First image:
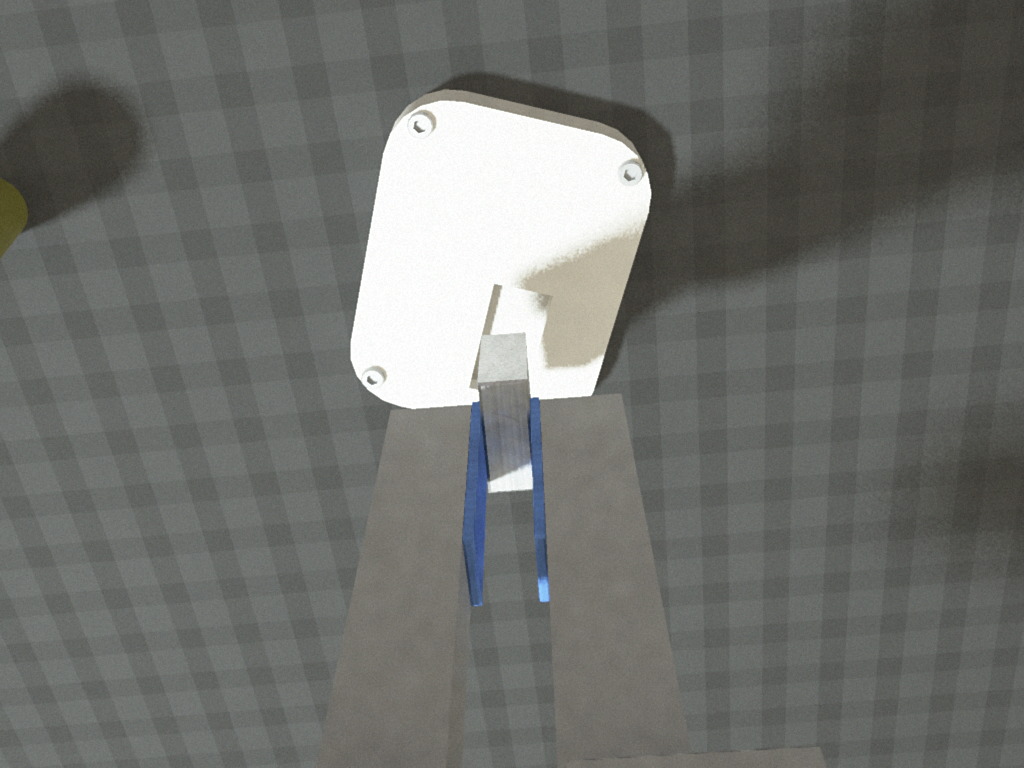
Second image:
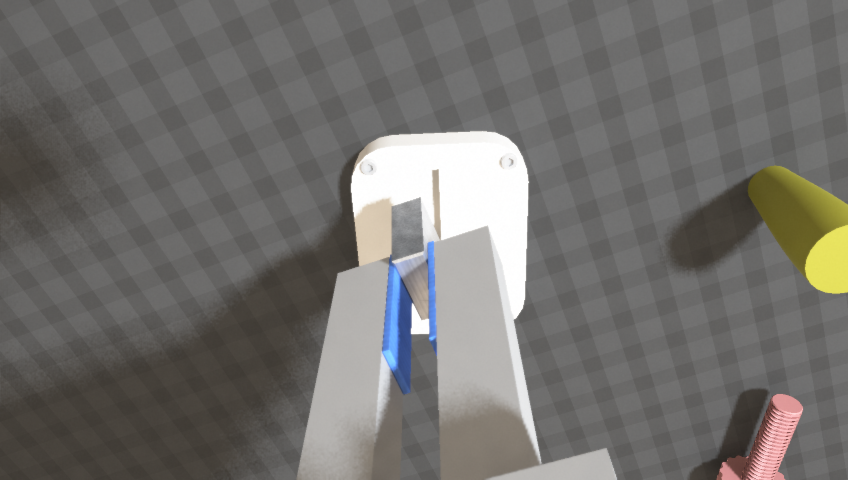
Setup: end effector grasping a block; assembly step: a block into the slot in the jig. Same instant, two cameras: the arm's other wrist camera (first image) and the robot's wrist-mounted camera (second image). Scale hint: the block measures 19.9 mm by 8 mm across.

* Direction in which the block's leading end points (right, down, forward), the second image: [-0.03, -0.58, 0.81]
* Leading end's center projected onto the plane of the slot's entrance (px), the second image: x=419, y=205
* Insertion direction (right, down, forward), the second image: [0.00, -0.48, 0.88]
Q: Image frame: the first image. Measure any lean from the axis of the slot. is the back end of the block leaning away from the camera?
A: no
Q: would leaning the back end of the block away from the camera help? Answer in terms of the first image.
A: yes
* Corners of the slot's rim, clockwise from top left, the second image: x=396, y=170, x=439, y=169, x=441, y=243, x=401, y=244
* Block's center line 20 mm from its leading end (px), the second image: x=422, y=277
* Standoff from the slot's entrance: 14.9 mm
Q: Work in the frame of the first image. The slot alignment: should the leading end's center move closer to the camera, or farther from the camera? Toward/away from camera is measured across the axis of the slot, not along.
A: Closer
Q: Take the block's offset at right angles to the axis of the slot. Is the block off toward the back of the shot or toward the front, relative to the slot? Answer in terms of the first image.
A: Toward the back
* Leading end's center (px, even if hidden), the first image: x=508, y=383
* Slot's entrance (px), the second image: x=419, y=208
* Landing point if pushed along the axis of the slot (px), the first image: x=508, y=347
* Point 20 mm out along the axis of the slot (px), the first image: x=509, y=392
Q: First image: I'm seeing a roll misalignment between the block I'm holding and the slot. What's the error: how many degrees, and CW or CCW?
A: 18° CCW
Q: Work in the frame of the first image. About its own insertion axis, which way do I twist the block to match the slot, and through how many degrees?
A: Clockwise, through 18 degrees.
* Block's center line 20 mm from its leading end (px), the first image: x=507, y=427
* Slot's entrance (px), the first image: x=509, y=343
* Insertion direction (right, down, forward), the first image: [0.00, -0.48, 0.88]
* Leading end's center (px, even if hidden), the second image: x=419, y=229
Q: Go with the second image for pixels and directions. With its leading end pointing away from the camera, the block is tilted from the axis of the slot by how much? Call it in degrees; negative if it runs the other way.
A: -7
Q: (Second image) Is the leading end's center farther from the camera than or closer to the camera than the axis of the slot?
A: Closer
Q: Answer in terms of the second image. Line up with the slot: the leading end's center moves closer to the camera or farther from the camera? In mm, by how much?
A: Farther, 1.0 mm
